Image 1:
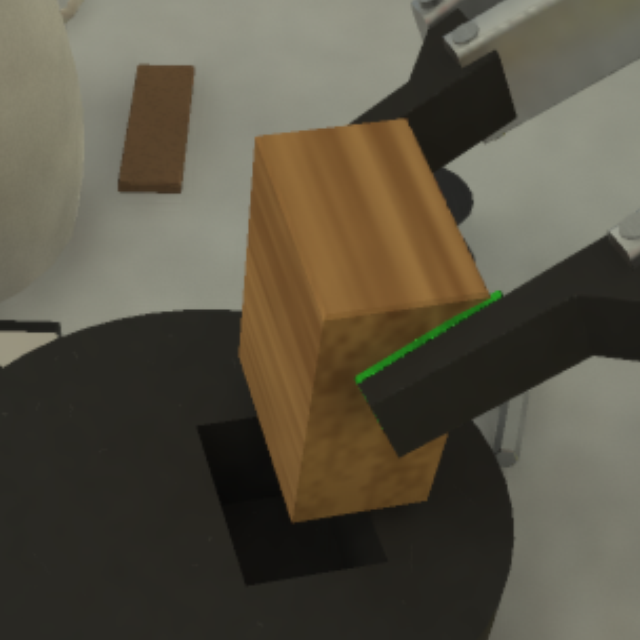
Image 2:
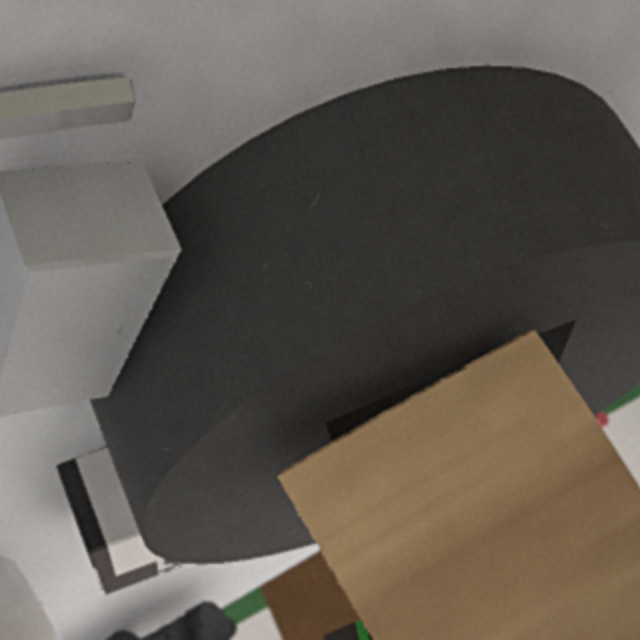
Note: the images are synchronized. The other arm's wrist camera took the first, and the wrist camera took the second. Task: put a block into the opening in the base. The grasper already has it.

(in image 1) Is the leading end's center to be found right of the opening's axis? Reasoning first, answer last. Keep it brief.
Leading end at (329, 427), opening at (287, 490)
Gap along the axis ≈ 4.9 mm
Pushed straight in, it lands at (327, 446)
Its miss has a component of 35.1 px right
Scale that way ≈ 5.16 px/mm
Offset = 35.1 / 5.16 = 6.8 mm
So: yes

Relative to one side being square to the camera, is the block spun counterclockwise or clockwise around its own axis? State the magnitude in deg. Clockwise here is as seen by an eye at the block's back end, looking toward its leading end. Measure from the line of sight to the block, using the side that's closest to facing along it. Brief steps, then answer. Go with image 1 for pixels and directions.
Across its leading end, its midline runs from (266, 437) to (390, 418)
Square to the camera, that would run from (265, 417) to (392, 438)
So it's rolled about 23° counterclockwise
So: 23° counterclockwise

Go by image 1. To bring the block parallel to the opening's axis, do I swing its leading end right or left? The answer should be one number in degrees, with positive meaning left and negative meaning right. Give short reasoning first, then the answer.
Leading end at (329, 427)
50 mm back along its center line: (367, 213)
If it were straight, that would be at (354, 190)
The difference has a component of 14.7 px right
At about 6.37 px/mm, that's 14.7 / 6.37 = 2.3 mm
Its back end leans asin(2.3 / 50) = 3° that way, so its leading end points left
So: -3

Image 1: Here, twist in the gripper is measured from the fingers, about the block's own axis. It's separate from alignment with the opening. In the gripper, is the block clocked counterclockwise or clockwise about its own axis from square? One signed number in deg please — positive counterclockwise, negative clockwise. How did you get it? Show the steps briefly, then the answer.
Across its leading end, its midline runs from (266, 437) to (390, 418)
Square in the fingers, that would run from (268, 440) to (388, 414)
So it's rolled about 4° clockwise
So: -4

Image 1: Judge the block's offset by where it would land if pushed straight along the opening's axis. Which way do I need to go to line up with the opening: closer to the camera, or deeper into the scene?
Closer to the camera.

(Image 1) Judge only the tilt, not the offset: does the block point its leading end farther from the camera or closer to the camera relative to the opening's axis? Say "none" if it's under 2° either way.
farther
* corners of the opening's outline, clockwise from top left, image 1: (196, 425), (324, 406), (388, 561), (245, 586)
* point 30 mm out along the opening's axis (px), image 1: (297, 365)
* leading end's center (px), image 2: (408, 426)
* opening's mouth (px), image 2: (450, 397)
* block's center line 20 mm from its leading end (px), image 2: (477, 537)
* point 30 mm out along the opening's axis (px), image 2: (529, 561)
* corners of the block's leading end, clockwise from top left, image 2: (280, 472), (528, 330), (511, 391), (302, 512)
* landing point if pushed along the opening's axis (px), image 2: (394, 399)

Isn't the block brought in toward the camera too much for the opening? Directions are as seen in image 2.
Yes

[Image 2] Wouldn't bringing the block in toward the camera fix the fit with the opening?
No
